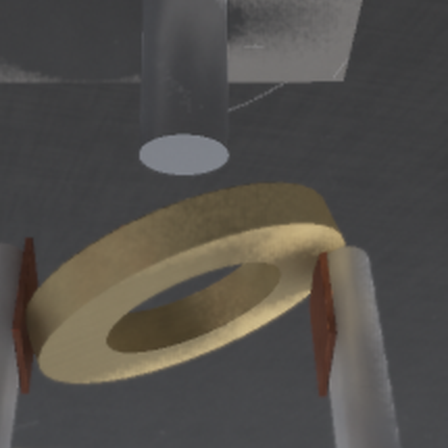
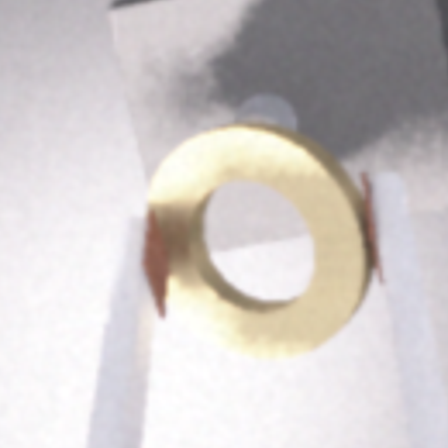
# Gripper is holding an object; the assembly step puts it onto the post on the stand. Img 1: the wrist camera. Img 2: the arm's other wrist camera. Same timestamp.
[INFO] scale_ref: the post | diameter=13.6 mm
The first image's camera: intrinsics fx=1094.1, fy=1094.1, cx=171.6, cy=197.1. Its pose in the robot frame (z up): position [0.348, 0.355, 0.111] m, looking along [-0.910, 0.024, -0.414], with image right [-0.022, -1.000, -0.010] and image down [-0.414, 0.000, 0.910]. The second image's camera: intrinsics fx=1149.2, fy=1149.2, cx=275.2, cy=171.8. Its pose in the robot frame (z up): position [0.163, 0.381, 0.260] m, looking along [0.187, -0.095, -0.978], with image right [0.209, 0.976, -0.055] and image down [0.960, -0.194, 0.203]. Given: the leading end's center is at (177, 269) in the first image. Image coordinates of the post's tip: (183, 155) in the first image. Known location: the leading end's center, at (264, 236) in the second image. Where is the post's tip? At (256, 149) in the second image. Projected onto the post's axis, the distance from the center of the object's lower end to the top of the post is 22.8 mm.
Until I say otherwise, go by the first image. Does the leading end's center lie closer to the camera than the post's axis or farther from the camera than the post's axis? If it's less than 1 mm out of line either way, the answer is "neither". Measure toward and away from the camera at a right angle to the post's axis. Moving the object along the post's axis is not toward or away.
Closer

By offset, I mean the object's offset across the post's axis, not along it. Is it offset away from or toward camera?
Toward

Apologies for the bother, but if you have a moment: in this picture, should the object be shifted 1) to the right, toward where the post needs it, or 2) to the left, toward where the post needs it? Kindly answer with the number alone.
1

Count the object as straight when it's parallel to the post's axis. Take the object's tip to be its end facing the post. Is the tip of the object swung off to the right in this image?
No.

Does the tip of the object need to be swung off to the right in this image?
Yes.

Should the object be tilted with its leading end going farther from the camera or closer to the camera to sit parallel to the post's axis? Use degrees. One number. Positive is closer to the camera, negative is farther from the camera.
0.8

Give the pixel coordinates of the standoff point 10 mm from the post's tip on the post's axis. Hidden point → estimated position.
(183, 216)

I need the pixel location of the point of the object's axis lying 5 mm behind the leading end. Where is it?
(191, 302)

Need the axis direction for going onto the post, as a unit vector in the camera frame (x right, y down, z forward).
[0.01, -0.91, 0.41]

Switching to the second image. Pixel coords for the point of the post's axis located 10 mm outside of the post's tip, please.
(252, 159)

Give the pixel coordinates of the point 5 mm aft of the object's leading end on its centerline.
(252, 245)

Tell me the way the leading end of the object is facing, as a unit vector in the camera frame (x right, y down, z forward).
[0.41, -0.27, 0.87]

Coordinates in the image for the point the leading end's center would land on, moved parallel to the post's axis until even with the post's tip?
(271, 207)

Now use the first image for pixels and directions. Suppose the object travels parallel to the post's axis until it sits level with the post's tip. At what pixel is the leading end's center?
(178, 117)
